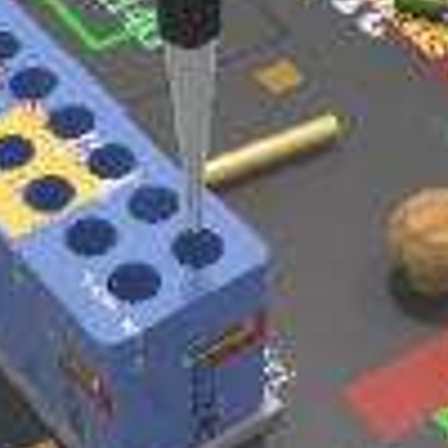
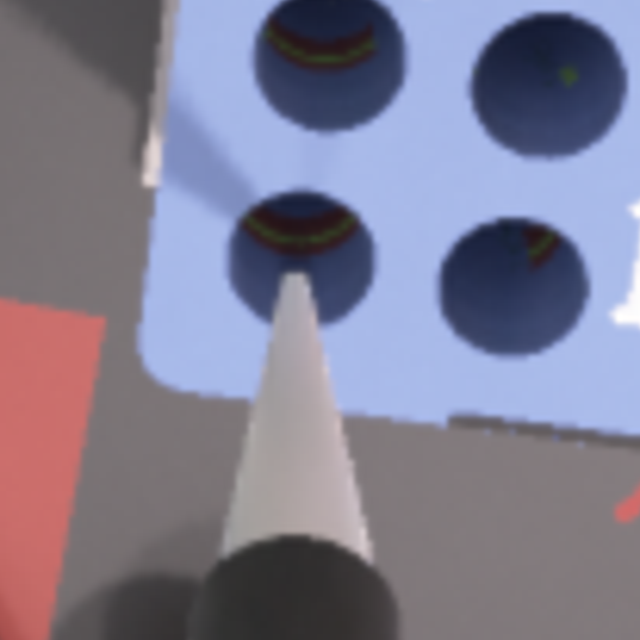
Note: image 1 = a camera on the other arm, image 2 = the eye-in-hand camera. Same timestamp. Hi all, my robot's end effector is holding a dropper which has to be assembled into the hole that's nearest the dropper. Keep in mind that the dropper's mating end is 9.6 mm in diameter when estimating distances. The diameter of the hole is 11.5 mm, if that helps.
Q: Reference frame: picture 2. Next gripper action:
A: It's lined up and straight, so push it straight in.
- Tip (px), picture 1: [196, 229]
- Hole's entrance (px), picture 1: [197, 247]
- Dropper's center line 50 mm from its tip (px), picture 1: [189, 16]
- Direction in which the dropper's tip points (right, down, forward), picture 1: [0.01, 0.51, 0.86]
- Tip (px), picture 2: [295, 283]
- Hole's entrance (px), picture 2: [300, 261]
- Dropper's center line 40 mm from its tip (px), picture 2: [295, 553]
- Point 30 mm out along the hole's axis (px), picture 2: [301, 437]
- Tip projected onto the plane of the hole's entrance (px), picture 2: [295, 253]
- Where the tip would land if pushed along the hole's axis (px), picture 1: [196, 250]
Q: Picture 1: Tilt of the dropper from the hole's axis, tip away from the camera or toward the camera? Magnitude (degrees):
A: 0°
